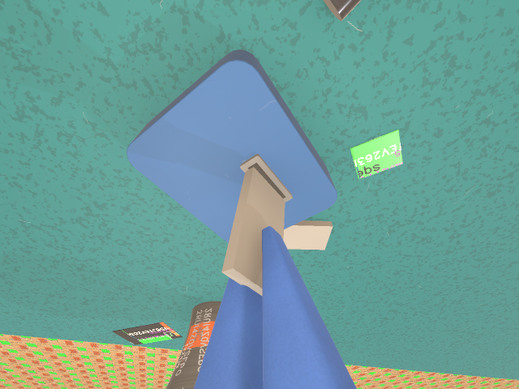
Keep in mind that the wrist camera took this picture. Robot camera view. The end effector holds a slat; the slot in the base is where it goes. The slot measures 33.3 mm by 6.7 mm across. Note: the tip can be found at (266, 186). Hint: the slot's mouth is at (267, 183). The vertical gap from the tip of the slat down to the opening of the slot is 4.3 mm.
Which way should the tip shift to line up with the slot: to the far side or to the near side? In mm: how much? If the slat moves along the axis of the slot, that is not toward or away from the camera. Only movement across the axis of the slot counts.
0.7 mm to the far side
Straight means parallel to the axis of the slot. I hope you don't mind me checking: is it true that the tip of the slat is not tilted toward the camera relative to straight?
No
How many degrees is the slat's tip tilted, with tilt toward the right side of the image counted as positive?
7.2°
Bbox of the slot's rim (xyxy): [247, 162, 286, 201]
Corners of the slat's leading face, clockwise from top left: (245, 171), (253, 166), (285, 200), (277, 204)
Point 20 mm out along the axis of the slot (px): (269, 204)
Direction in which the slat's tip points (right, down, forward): [0.11, -0.69, 0.71]
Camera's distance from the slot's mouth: 15.5 cm
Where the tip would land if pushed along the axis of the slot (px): (265, 182)
